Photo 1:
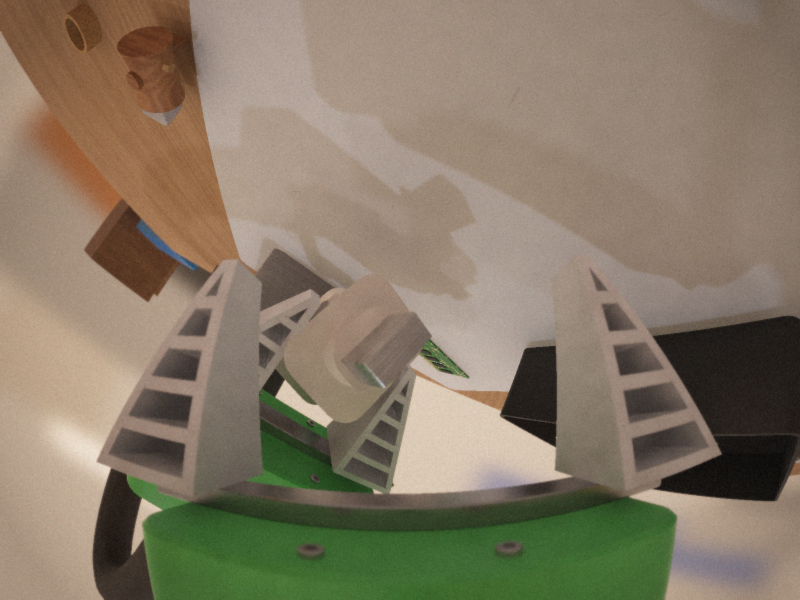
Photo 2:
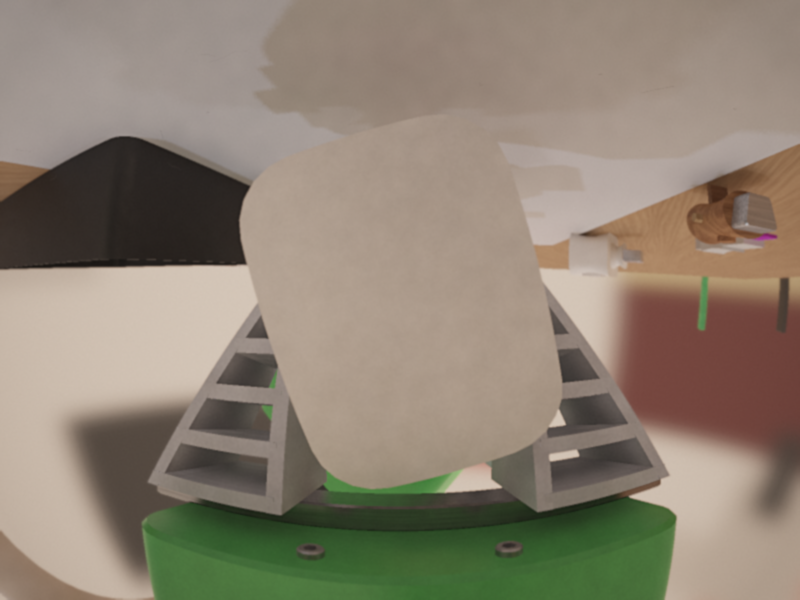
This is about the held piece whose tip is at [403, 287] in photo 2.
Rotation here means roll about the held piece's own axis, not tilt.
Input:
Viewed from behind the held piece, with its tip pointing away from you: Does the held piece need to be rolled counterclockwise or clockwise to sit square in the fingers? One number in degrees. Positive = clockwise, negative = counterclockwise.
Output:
15
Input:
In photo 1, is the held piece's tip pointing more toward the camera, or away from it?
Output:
Toward
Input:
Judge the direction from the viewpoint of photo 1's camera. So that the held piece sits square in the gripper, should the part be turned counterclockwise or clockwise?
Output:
Counterclockwise
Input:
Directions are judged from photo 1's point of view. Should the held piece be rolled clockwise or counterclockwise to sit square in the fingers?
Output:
Counterclockwise
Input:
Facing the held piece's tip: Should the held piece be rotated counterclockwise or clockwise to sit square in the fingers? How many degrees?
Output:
Counterclockwise, 15 degrees
